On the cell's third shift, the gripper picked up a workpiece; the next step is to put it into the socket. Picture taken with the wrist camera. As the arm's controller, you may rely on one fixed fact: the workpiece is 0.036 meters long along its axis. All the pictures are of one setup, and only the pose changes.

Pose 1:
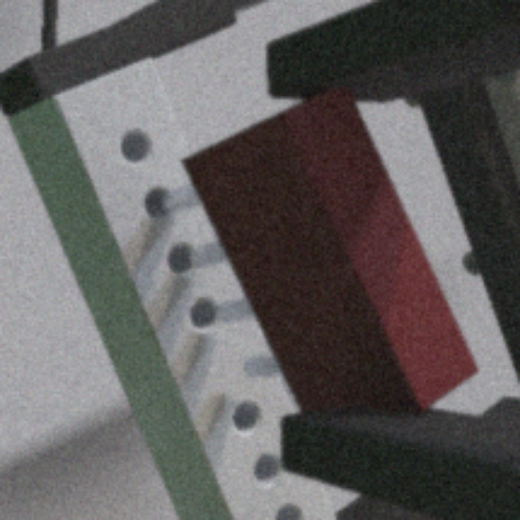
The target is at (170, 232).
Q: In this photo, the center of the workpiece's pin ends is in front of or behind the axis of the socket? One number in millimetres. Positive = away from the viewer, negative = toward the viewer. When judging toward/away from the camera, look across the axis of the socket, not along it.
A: 4.6

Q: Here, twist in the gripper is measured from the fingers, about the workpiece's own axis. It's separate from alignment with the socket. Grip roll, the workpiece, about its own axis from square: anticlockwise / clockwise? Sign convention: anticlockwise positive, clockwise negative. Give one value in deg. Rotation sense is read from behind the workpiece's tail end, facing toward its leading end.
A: 23
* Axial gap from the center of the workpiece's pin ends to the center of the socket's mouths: 2.8 mm

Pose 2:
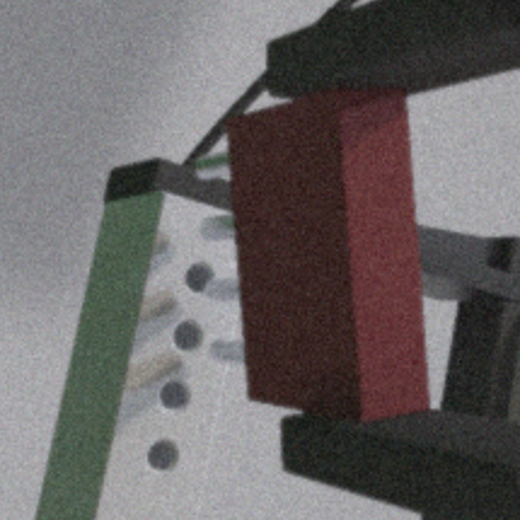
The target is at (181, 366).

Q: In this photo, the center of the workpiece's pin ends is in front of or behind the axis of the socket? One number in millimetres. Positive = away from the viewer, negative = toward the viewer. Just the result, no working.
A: 2.3

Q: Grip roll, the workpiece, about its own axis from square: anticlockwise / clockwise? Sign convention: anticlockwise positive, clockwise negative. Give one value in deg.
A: 3
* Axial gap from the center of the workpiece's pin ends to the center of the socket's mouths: 3.7 mm

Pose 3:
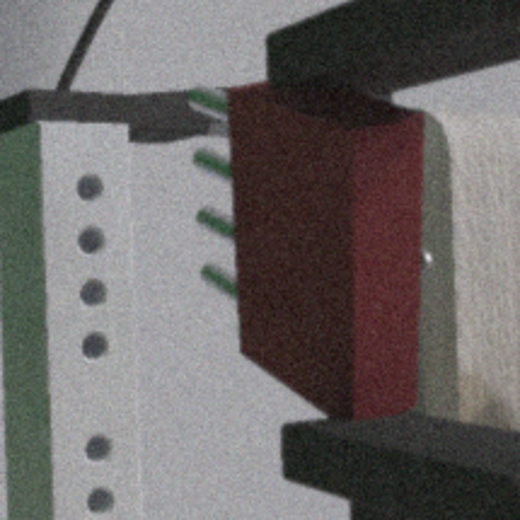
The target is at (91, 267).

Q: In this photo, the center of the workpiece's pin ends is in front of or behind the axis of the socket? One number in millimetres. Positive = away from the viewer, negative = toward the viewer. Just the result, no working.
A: 4.2

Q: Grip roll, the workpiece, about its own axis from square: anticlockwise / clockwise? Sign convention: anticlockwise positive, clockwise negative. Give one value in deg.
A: 13
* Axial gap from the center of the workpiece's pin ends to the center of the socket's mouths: 28.1 mm

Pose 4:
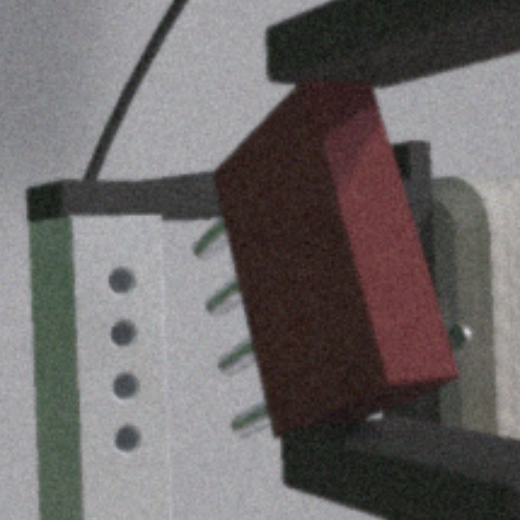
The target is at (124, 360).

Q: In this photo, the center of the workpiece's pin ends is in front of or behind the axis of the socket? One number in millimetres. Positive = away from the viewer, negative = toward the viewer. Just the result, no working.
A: 1.6

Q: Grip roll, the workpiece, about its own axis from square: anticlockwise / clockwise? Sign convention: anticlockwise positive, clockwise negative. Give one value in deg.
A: 0
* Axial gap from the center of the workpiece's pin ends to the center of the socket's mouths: 26.2 mm
